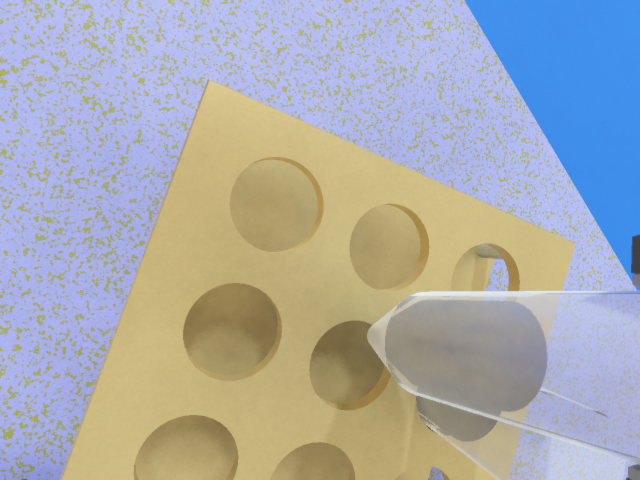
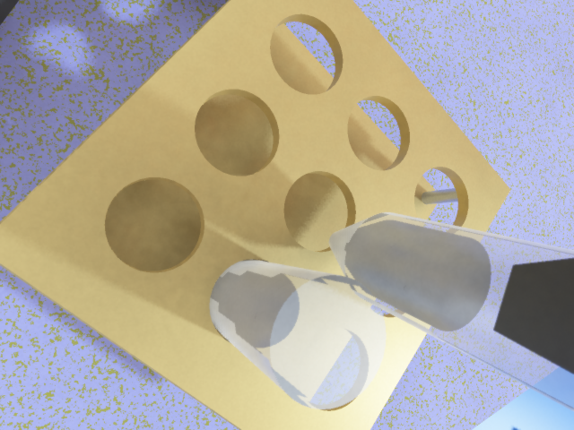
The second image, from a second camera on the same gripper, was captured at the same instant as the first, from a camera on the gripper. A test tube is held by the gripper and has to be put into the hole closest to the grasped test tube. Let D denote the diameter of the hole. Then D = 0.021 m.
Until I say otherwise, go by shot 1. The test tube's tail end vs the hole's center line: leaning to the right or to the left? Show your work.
Tip at (376, 335)
50 mm back along its center line: (576, 365)
If it were straight, that would be at (538, 419)
The difference has a component of 43.8 px to the right
At about 5.92 px/mm, that's 43.8 / 5.92 = 7.4 mm
Its tail end leans asin(7.4 / 50) = 9° that way, so its tip points to the left
Final answer: right
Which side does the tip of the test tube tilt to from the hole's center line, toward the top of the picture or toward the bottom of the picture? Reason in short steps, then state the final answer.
Tip at (376, 335)
50 mm back along its center line: (576, 365)
If it were straight, that would be at (538, 419)
The difference has a component of 45.9 px toward the top of the picture
At about 7.36 px/mm, that's 45.9 / 7.36 = 6.2 mm
Its tail end leans asin(6.2 / 50) = 7° that way, so its tip points toward the bottom of the picture
Final answer: down
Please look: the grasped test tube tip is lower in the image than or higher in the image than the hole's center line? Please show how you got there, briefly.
Tip at (376, 335), hole at (352, 365)
Gap along the axis ≈ 0.6 mm
Pushed straight in, it lands at (375, 335)
Its miss has a component of 28.3 px toward the top of the picture
Scale that way ≈ 4.24 px/mm
Offset = 28.3 / 4.24 = 6.7 mm
Final answer: higher
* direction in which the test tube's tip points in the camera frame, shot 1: [-0.44, 0.10, 0.89]
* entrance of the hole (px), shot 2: (321, 211)
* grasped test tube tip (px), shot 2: (337, 241)
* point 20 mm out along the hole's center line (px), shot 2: (365, 207)
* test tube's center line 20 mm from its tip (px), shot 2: (388, 259)
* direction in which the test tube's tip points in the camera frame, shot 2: [-0.45, -0.14, 0.88]
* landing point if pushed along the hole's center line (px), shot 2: (335, 241)
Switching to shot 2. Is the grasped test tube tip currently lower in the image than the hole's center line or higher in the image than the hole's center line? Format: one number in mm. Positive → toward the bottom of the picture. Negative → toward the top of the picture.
+7.8
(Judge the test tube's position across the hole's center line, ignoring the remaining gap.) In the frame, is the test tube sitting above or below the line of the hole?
Below
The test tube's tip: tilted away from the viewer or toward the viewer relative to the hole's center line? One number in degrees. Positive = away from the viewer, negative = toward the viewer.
-4
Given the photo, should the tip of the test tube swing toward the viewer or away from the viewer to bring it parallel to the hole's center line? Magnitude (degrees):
4° away
